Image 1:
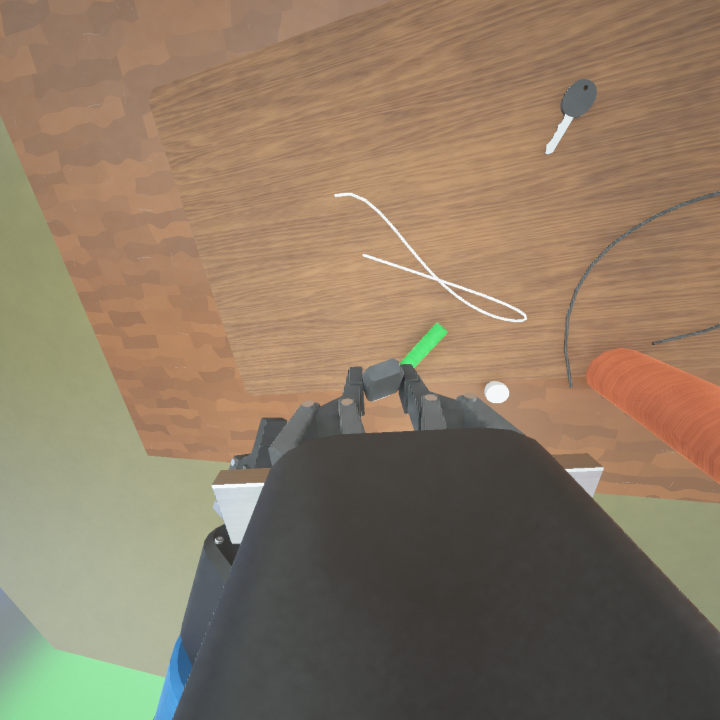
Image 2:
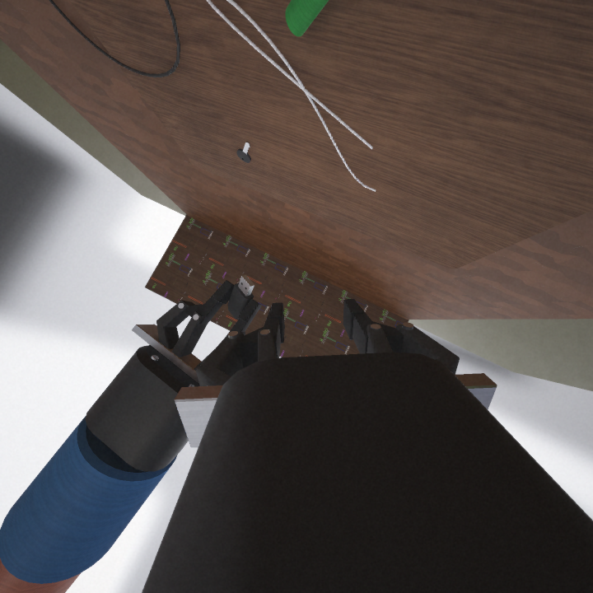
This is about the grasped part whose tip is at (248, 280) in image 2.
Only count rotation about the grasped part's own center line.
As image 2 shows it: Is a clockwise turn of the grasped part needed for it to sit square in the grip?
No

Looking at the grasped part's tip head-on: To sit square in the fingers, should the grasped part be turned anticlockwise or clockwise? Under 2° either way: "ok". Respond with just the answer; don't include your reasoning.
Anticlockwise

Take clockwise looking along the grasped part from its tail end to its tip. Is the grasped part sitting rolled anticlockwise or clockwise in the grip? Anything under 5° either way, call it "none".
Anticlockwise

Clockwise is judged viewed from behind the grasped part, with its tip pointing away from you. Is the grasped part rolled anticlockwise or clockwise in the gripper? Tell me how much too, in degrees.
Anticlockwise, 17°
